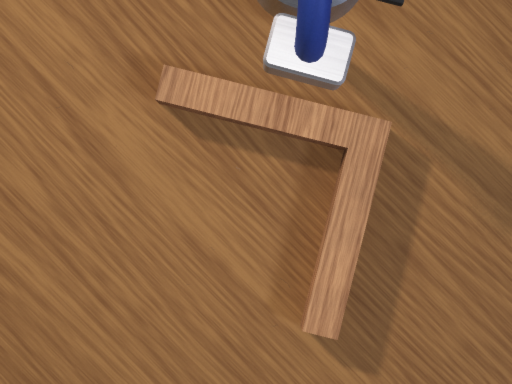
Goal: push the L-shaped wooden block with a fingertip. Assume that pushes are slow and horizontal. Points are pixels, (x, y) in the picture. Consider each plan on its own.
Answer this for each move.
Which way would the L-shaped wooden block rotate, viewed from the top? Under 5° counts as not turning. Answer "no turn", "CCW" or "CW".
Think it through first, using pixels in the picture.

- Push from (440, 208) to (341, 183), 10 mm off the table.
Center of mass: (303, 170)
Looking along the push, its line passes 2 mm left of the center of mass.
That leaves almost no lever to turn it.
Answer: no turn

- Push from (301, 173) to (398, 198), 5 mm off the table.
Center of mass: (303, 170)
Looking along the push, its line passes 2 mm right of the center of mass.
That leaves almost no lever to turn it.
Answer: no turn

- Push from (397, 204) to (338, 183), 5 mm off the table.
Center of mass: (303, 170)
The line of the push goes through the center of mass.
That leaves almost no lever to turn it.
Answer: no turn

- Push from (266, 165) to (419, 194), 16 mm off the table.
Center of mass: (303, 170)
Looking along the push, its line passes 2 mm right of the center of mass.
That leaves almost no lever to turn it.
Answer: no turn

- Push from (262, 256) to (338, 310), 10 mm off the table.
Center of mass: (303, 170)
Looking along the push, its line passes 62 mm right of the center of mass.
Pushing on the right turns it counterclockwise.
Answer: CCW

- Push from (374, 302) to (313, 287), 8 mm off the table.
Center of mass: (303, 170)
Looking along the push, its line passes 73 mm left of the center of mass.
Pushing on the left turns it clockwise.
Answer: CW
